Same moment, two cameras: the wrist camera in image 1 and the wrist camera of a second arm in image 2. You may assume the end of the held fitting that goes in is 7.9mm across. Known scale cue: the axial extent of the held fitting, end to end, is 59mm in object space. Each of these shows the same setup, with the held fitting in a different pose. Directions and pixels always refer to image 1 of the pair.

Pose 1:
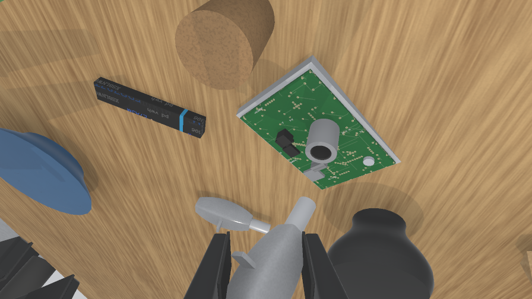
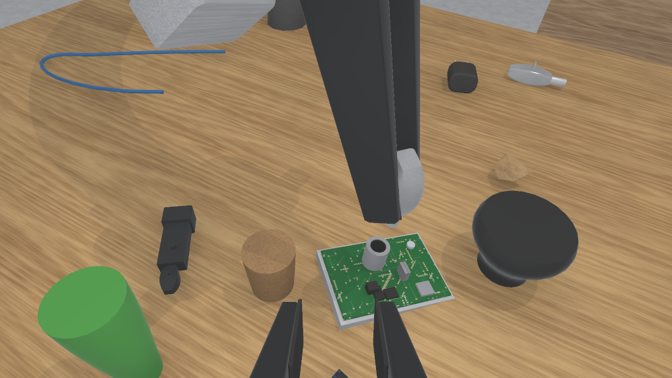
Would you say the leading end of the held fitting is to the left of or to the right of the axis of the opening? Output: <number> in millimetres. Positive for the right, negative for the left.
-2

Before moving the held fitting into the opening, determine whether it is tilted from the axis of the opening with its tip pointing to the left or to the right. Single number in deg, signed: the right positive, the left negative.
16

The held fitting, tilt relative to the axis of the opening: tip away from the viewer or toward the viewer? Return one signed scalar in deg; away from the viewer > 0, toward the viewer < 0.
-1
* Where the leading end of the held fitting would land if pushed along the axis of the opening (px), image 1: [316, 156]

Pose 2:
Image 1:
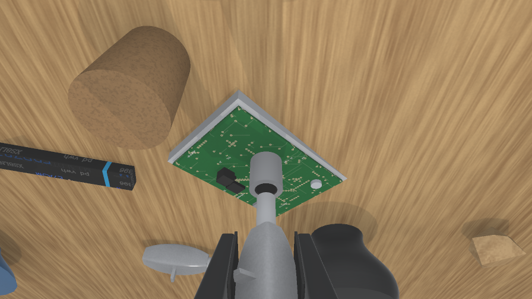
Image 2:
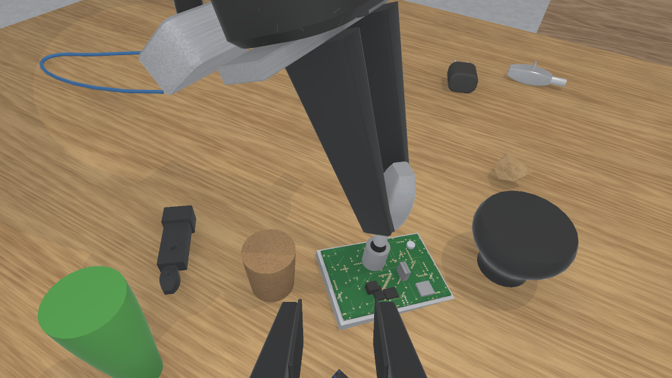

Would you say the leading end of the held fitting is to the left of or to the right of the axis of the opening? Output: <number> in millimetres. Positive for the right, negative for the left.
0

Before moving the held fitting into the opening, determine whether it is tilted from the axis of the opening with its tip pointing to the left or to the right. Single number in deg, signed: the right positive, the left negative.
0

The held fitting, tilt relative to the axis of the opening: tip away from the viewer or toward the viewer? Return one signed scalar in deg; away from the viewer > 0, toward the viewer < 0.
0
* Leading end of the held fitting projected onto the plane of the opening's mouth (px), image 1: [266, 190]

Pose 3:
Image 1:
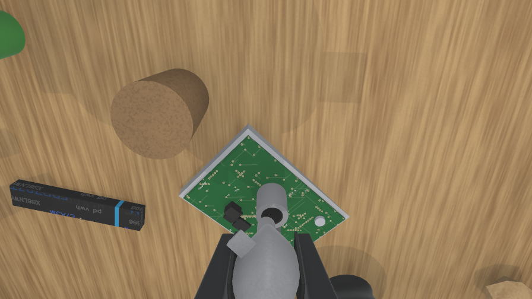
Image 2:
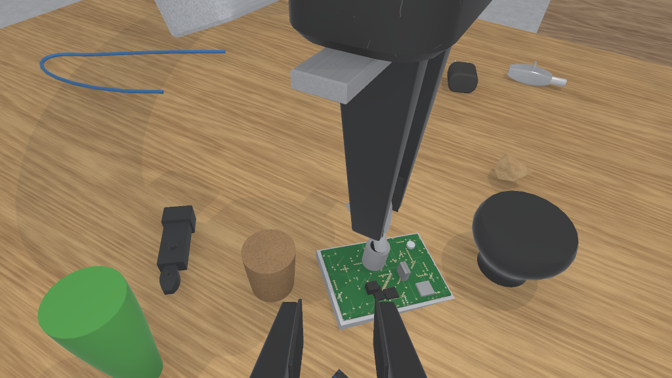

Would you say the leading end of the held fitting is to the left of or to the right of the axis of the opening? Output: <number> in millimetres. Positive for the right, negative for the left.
-3

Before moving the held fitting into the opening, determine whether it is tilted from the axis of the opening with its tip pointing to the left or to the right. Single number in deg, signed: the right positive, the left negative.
0

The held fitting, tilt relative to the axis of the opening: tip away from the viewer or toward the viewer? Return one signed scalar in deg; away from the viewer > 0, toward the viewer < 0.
20
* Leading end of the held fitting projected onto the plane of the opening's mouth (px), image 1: [266, 220]

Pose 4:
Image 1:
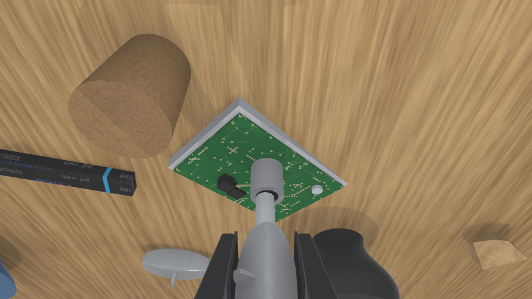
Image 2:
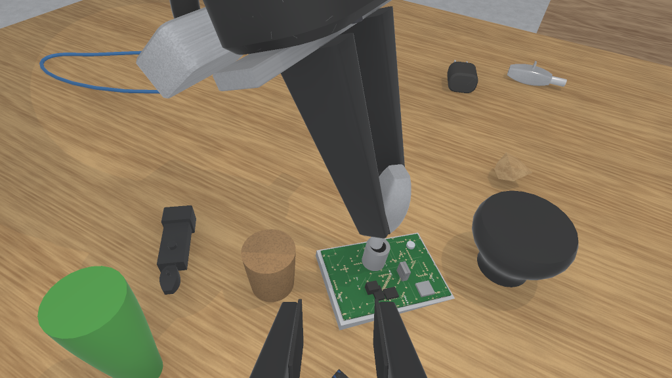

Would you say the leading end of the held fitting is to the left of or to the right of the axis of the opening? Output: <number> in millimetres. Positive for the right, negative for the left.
-1

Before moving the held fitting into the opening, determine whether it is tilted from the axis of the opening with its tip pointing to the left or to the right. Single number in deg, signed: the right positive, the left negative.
0

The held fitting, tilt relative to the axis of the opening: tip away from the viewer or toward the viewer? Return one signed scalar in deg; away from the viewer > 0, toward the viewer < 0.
0
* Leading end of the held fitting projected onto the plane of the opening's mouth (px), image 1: [265, 194]
